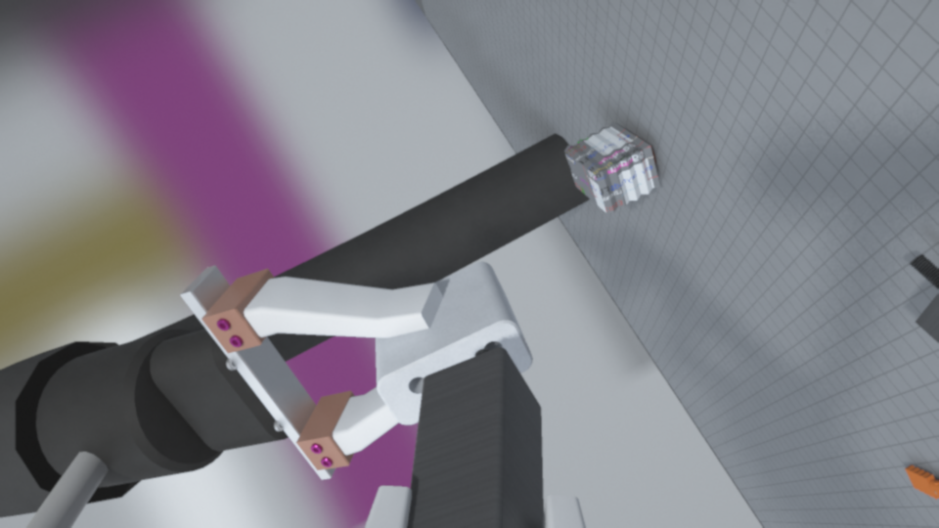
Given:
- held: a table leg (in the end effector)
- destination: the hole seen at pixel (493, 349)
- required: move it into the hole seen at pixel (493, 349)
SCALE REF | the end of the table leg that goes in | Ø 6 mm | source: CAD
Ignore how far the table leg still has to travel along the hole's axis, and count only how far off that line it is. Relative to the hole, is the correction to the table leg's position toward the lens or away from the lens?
Away from the lens
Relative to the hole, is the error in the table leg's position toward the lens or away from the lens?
Toward the lens
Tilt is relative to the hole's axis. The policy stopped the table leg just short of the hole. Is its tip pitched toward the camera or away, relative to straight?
Its tip is pitched toward the camera.
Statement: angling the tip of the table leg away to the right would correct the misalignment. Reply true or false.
false
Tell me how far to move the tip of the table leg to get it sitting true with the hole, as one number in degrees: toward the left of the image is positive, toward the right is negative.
12.1°
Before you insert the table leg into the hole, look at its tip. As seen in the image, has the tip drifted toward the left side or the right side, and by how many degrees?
The right side, 12.1 degrees
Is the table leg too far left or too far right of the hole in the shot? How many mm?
Left, 3.2 mm
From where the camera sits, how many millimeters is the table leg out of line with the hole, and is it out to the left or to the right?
3.2 mm, to the left
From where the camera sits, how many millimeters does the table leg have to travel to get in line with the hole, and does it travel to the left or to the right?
3.2 mm, to the right
